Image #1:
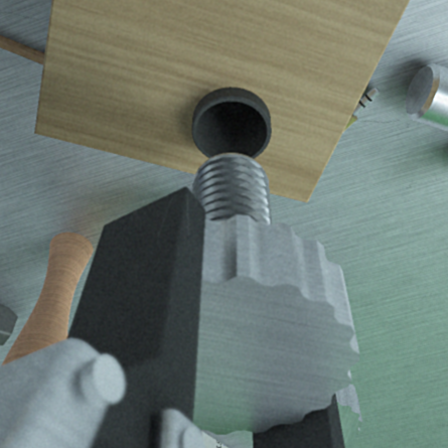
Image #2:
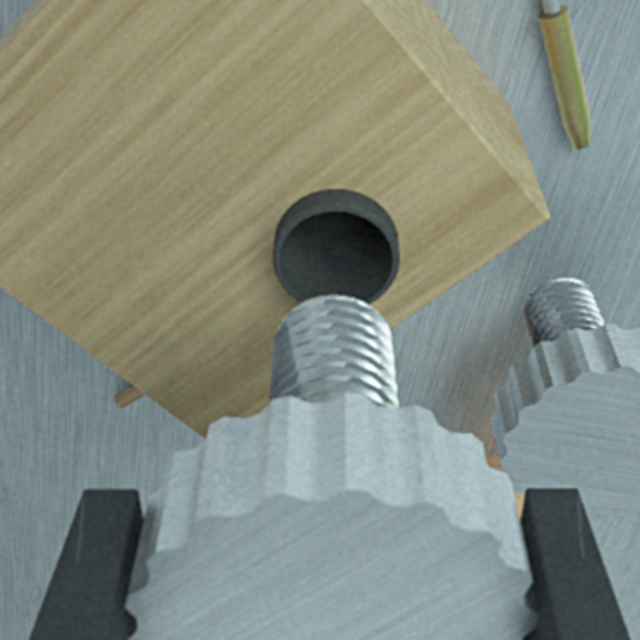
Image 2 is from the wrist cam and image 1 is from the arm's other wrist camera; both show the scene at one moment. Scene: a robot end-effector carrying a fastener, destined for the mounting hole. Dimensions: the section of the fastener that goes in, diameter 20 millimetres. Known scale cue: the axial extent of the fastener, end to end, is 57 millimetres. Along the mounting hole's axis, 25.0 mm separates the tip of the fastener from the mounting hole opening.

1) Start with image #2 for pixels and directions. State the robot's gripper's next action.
It's lined up and straight, so push it straight in.

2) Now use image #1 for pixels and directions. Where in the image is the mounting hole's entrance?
(231, 132)

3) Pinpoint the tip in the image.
(230, 182)

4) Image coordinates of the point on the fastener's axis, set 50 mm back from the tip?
(230, 336)

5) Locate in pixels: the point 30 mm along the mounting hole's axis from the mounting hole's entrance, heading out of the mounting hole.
(231, 195)

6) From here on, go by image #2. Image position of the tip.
(333, 341)

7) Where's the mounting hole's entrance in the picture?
(336, 261)

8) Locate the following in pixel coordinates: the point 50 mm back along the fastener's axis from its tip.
(333, 585)

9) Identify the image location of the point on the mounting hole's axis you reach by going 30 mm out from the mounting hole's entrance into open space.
(336, 360)

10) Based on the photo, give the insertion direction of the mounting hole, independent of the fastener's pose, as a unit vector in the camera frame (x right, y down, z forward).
[-0.04, -0.62, 0.78]

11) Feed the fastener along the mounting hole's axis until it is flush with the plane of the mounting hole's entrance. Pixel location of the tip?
(334, 261)

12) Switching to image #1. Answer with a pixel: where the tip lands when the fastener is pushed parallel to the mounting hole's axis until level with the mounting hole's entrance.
(231, 131)

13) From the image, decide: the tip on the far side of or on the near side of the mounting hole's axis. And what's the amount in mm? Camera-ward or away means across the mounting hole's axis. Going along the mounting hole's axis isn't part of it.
Near side, 0.4 mm
